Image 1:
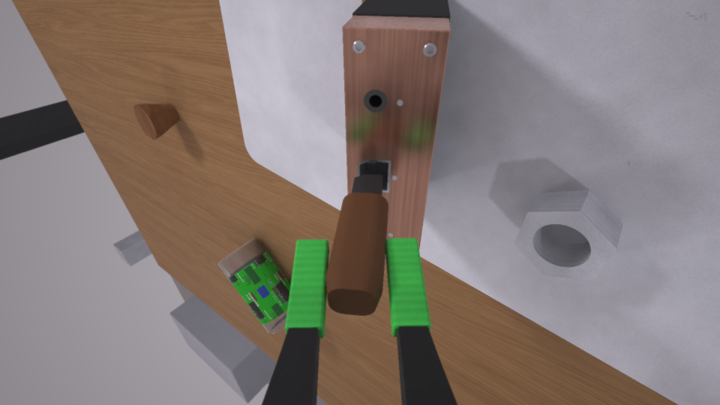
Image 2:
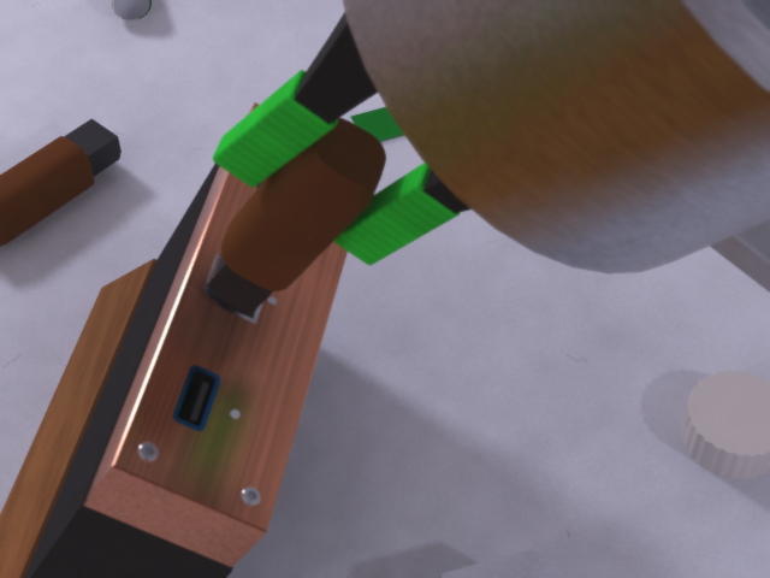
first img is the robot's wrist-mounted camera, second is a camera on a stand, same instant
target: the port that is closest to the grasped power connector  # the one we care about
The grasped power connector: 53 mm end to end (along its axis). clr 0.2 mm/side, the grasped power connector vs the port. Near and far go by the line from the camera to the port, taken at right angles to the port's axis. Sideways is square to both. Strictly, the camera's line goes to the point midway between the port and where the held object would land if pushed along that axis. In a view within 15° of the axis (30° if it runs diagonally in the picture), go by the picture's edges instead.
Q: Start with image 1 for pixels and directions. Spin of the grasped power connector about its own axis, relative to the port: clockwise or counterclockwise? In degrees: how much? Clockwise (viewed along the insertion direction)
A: 0.1° counterclockwise

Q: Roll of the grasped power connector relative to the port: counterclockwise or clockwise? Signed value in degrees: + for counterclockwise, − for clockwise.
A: 0.1

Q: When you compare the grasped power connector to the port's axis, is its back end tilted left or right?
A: Right

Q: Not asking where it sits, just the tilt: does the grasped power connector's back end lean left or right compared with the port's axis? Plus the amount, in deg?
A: 4.0° right

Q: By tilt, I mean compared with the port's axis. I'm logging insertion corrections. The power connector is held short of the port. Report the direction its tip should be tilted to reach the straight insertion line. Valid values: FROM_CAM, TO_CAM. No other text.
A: FROM_CAM

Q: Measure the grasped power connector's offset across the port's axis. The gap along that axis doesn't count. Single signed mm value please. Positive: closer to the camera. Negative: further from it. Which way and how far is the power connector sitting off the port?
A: -2.9

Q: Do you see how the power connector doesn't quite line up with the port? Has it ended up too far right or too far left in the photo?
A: It's ended up too far left.

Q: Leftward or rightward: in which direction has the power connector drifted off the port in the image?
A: Leftward
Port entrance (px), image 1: [373, 175]
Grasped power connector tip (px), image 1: [368, 187]
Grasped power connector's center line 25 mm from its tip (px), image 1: [362, 231]
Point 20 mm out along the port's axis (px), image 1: [365, 206]
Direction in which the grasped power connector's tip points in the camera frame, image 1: [0.11, -0.66, 0.75]
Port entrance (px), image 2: [237, 284]
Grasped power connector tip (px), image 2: [235, 281]
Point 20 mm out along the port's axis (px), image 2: [272, 235]
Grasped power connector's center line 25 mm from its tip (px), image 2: [285, 225]
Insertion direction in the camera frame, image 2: [-0.45, 0.52, 0.73]
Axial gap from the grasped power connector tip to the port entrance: 4.3 mm
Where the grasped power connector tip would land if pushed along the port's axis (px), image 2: [228, 291]
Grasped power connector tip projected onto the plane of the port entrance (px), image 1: [370, 181]

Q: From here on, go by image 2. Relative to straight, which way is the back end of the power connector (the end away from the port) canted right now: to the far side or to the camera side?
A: Camera side
